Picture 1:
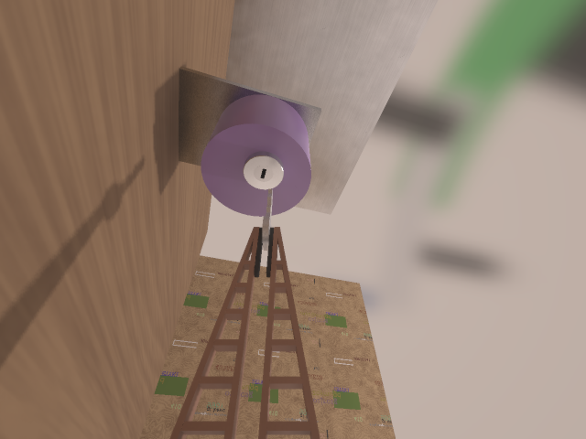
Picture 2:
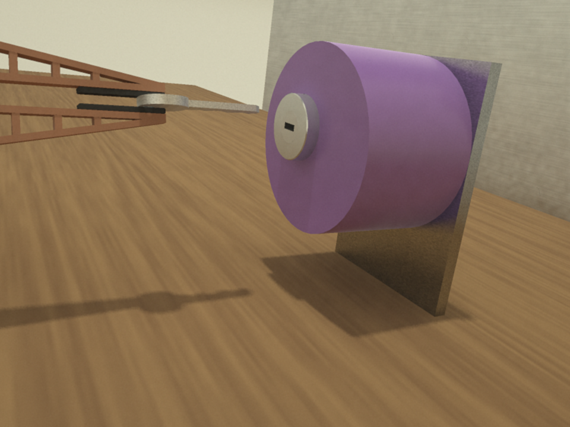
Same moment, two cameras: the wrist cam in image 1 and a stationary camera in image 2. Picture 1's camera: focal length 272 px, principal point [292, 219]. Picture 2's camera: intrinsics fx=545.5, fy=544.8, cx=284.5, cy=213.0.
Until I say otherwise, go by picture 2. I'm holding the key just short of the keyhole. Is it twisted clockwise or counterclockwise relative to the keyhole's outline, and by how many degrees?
Counterclockwise, 16 degrees.
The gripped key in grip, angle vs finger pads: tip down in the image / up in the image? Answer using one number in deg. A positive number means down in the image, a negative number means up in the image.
1
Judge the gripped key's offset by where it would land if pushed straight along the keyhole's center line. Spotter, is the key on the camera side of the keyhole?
Yes
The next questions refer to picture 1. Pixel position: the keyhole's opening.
[263, 173]
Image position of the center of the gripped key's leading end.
[270, 190]
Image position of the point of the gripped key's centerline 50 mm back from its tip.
[266, 243]
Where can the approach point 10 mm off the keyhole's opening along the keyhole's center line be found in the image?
[262, 181]
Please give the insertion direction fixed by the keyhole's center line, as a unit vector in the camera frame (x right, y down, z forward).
[0.00, -0.68, 0.73]
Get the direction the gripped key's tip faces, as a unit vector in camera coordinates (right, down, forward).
[-0.01, -0.69, 0.72]
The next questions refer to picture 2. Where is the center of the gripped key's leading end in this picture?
[257, 110]
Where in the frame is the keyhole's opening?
[289, 126]
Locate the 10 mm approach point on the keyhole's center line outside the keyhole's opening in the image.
[269, 125]
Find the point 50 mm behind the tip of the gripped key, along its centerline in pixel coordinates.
[142, 101]
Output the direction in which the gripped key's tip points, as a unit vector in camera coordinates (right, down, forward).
[0.87, -0.03, 0.50]
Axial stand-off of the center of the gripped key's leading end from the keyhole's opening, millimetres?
17 mm
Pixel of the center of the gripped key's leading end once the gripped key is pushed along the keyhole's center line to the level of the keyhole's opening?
[291, 112]
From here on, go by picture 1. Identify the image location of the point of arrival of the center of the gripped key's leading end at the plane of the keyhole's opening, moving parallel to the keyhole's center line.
[272, 176]
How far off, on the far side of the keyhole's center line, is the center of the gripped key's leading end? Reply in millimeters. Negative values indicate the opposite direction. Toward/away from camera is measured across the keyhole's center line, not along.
1
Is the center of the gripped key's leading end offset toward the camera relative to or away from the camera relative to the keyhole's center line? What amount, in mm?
Away, 1 mm
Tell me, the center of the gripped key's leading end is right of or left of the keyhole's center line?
Right
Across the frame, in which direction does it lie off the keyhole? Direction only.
right
